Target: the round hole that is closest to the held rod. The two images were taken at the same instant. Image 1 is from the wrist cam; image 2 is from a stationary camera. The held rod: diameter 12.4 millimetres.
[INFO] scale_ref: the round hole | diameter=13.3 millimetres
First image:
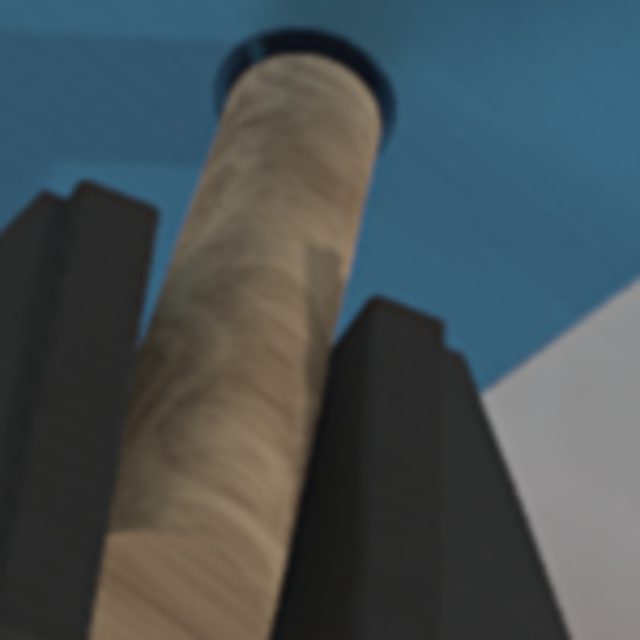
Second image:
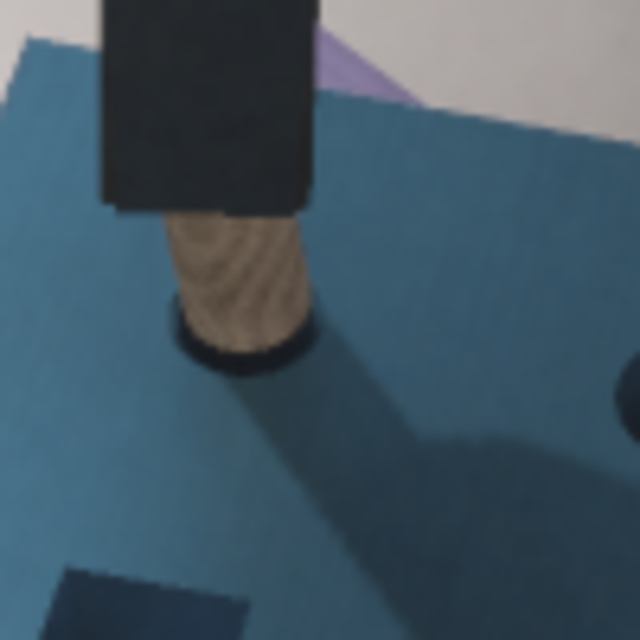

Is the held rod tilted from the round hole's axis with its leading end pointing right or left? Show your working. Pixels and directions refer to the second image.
Leading end at (247, 299)
10 mm back along its center line: (234, 235)
If it were straight, that would be at (243, 233)
The difference has a component of 9.4 px left
At about 10.63 px/mm, that's 9.4 / 10.63 = 0.9 mm
Its rear end leans asin(0.9 / 10) = 5° that way, so its leading end points right
Answer: right
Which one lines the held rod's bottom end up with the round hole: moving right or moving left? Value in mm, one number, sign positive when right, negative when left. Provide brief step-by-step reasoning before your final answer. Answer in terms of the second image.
Leading end at (247, 299), round hole at (246, 316)
Gap along the axis ≈ 2.2 mm
Pushed straight in, it lands at (248, 314)
Its miss has a component of 2.6 px right
Scale that way ≈ 10.4 px/mm
Offset = 2.6 / 10.4 = 0.2 mm
Answer: -0.2
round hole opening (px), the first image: (304, 104)
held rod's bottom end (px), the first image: (302, 123)
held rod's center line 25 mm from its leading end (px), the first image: (251, 299)
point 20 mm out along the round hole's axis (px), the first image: (261, 256)
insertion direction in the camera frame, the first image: [0.13, -0.50, 0.85]
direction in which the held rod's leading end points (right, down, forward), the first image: [0.11, -0.43, 0.90]
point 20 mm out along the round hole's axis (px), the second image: (237, 182)
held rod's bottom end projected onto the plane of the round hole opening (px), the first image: (306, 108)
